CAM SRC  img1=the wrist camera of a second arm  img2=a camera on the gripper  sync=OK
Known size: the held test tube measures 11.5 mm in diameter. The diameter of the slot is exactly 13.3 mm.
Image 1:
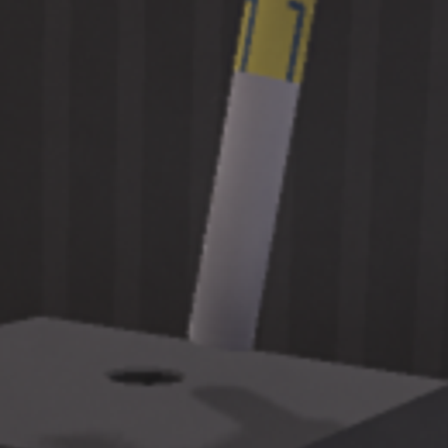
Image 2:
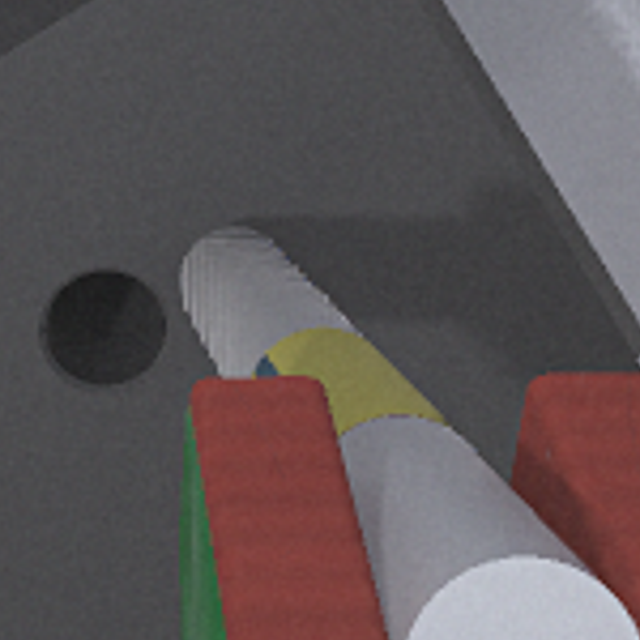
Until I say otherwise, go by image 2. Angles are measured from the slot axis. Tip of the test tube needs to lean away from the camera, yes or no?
No

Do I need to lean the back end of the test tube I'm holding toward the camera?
No.

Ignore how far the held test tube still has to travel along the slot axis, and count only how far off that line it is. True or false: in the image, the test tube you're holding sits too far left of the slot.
False

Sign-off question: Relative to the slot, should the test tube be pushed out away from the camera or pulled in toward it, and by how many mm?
Out away from the camera, 5 mm
